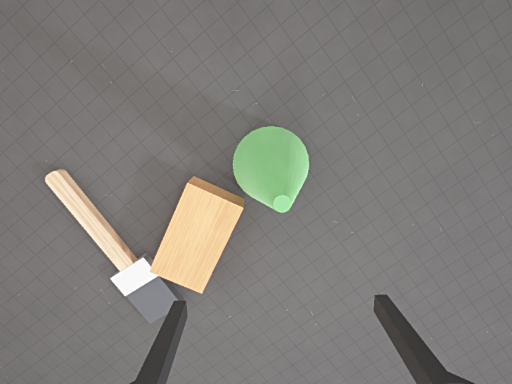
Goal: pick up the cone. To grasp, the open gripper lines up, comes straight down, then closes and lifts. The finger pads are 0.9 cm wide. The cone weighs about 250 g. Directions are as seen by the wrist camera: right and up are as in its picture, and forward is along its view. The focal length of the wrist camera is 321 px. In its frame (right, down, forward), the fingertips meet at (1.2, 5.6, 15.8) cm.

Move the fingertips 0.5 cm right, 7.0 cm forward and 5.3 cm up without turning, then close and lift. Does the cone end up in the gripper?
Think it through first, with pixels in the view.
Open fingertips: (215, 197) and (345, 193)
Their height above the table: 11.6 cm
Way in: clear.
The fingers overlap it by 2.6 cm from their tips.
Width at the pads: 2.3 cm
Once gripped, the pads press on it about 15° from head-on.
Weight: about 250 g
Center of mass: (273, 172), 0.2 cm horizontally from the middle of where it's gripped
The pads can hold that.
Answer: Yes.
